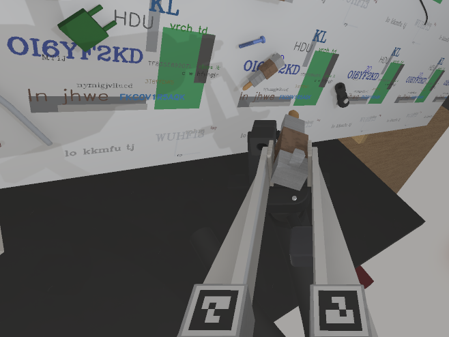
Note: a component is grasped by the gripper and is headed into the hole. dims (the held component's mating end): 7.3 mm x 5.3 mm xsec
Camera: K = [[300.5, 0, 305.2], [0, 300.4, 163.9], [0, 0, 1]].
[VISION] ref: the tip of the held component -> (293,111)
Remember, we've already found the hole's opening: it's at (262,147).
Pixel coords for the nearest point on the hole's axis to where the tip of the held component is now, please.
(261,147)

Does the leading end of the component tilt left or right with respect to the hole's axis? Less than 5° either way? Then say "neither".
neither

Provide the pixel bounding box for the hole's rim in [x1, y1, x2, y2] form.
[256, 143, 267, 150]

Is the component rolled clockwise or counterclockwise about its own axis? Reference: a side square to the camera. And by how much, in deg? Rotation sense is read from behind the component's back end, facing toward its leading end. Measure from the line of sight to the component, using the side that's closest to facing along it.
Unclear from this view: probably between 42° clockwise and 12° clockwise. A closer look or another angle would help.

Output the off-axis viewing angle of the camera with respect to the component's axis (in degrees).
27°

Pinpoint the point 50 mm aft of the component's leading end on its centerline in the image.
(290,151)

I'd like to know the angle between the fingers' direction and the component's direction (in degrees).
0°

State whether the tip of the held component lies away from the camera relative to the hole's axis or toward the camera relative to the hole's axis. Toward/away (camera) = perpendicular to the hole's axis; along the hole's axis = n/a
toward

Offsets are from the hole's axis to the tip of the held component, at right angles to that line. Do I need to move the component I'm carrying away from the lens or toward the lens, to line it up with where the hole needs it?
I need to move it away from the lens.

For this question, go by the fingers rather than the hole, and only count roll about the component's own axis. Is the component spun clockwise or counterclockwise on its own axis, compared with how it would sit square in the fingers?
clockwise

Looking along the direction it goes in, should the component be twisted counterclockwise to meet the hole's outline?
Yes.

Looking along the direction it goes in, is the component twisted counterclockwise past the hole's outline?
No.

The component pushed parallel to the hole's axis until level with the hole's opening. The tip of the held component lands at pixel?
(293,111)

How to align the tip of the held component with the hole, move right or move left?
left

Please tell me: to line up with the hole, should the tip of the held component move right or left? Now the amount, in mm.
left, 19.0 mm
